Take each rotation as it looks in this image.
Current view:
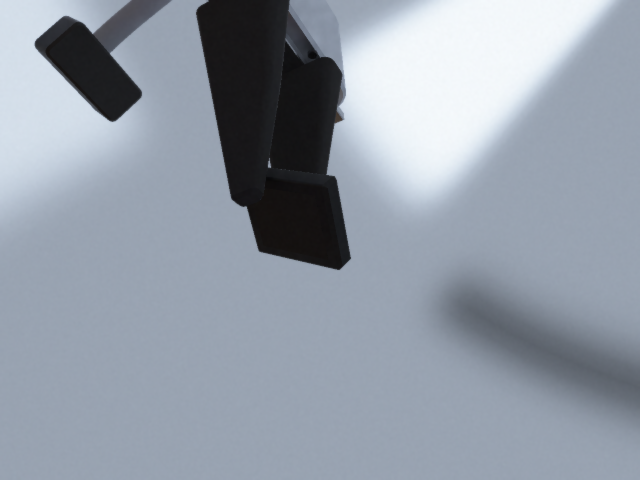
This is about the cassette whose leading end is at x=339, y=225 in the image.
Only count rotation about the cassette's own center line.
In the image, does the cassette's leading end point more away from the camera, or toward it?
Toward
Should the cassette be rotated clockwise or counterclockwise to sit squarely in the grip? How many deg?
Counterclockwise, 31 deg
